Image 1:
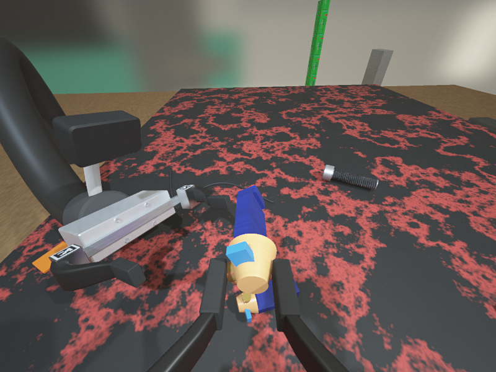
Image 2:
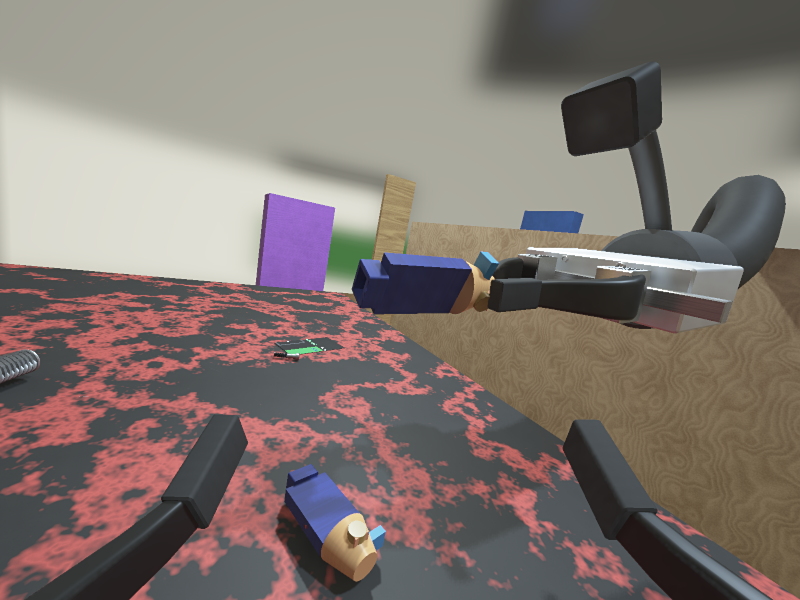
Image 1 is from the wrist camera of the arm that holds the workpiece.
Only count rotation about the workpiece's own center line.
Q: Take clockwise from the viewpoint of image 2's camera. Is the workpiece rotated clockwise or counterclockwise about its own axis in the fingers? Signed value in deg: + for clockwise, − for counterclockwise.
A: 26
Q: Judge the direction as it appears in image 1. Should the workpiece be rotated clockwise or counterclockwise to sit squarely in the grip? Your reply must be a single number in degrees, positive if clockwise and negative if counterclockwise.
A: 26
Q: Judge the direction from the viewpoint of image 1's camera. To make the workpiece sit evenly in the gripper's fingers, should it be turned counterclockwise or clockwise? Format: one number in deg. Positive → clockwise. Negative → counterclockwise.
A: 26
